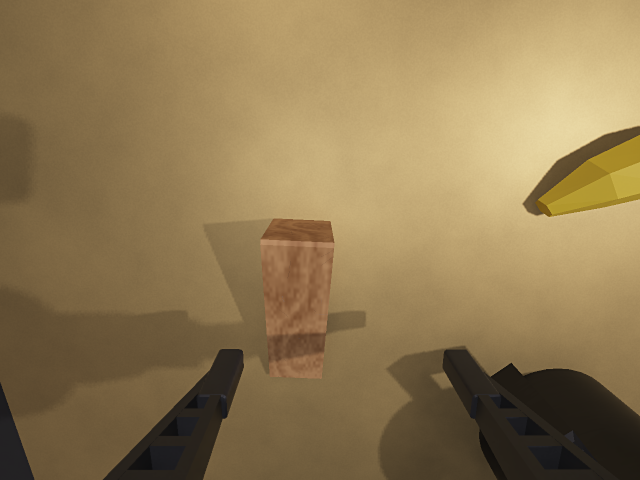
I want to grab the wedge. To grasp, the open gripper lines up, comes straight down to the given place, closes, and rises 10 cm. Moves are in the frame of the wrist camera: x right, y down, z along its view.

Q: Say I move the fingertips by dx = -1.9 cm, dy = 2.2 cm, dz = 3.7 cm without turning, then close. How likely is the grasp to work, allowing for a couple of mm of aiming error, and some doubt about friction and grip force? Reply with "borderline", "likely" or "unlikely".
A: unlikely

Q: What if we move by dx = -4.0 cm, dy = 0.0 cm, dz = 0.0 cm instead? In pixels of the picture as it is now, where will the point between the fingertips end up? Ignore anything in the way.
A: (238, 359)

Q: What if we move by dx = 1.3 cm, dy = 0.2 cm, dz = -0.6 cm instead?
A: (378, 368)

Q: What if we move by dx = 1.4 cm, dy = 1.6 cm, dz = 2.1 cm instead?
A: (372, 378)

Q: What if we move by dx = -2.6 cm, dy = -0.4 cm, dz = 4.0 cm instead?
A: (285, 323)

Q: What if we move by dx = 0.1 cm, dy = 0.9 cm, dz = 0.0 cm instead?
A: (347, 381)

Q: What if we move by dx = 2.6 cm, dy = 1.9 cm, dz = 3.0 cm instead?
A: (393, 377)
